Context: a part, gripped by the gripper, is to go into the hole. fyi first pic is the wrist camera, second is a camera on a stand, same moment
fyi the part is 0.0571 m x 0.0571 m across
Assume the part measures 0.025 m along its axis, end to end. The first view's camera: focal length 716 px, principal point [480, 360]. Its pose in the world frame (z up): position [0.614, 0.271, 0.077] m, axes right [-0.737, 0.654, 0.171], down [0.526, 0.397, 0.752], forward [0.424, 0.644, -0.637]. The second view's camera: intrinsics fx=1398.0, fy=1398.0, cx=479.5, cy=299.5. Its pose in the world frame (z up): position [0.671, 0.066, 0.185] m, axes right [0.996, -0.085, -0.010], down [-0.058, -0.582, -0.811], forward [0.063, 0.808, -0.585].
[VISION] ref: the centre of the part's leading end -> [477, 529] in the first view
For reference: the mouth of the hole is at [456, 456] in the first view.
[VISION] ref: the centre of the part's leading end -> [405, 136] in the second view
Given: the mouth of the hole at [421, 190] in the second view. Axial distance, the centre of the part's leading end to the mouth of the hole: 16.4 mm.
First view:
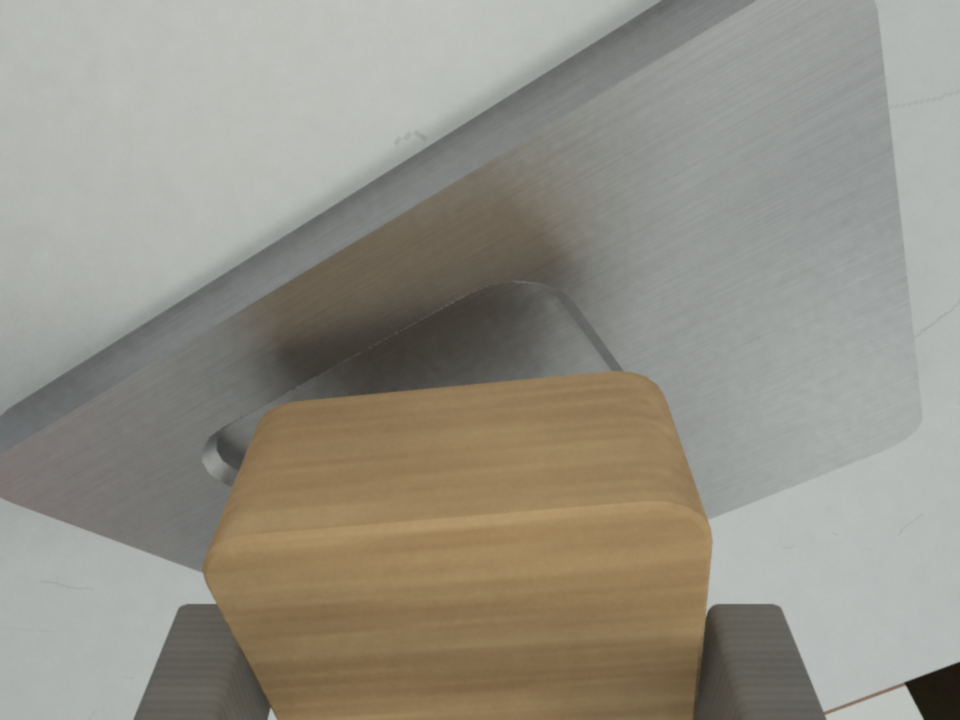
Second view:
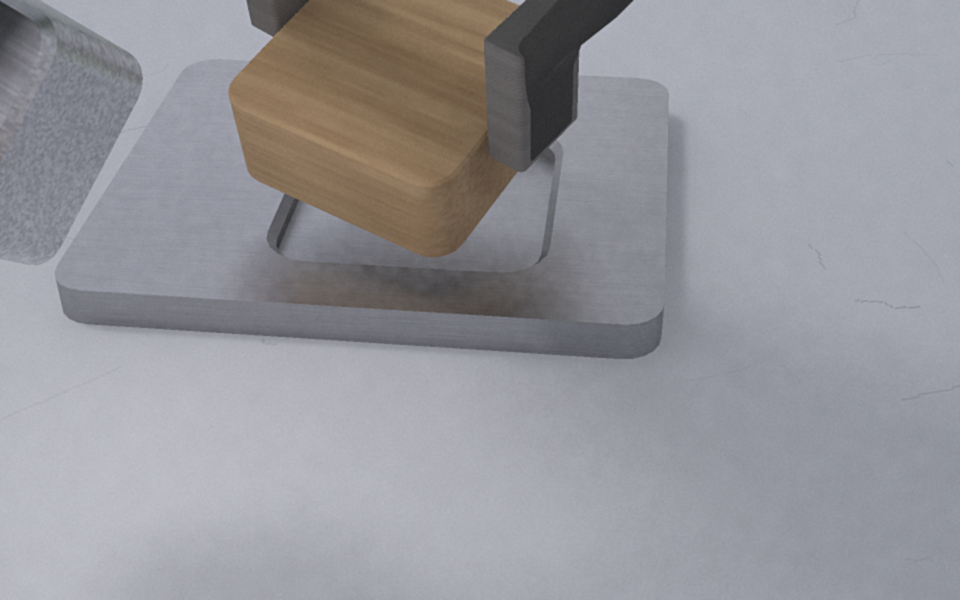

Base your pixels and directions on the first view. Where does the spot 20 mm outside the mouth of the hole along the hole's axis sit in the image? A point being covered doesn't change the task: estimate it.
[475, 563]
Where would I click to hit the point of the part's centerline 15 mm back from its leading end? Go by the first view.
[476, 612]
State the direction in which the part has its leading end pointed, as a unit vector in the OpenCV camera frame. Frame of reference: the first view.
[0.00, -0.57, 0.82]
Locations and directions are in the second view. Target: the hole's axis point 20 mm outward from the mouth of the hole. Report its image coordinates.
[418, 116]
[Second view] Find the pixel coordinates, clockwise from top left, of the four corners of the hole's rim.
[323, 123], [558, 134], [537, 269], [266, 253]
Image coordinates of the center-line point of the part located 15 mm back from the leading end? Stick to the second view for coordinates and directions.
[400, 90]
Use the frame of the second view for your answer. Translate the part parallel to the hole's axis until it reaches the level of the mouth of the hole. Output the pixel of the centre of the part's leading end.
[408, 196]
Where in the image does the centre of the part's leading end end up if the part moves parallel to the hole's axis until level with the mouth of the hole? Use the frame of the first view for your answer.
[460, 443]
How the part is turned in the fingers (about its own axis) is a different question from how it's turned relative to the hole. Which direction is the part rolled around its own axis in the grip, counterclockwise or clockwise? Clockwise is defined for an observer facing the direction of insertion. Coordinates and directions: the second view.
counterclockwise
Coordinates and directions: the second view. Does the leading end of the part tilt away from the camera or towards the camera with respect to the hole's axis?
away
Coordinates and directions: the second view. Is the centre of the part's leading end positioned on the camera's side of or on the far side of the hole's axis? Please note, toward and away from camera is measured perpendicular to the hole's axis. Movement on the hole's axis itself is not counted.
camera's side
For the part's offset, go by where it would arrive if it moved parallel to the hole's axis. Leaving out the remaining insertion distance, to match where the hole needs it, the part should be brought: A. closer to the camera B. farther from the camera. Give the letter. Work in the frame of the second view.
B
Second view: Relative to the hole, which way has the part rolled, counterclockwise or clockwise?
clockwise
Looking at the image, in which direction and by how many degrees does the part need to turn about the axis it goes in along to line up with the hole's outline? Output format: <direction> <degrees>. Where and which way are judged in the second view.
counterclockwise 24
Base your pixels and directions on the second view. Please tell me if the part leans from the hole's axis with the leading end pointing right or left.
right
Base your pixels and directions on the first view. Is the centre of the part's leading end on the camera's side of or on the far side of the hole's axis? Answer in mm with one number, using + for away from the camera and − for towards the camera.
-4
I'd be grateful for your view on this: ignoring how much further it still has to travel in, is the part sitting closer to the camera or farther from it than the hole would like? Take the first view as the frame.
closer
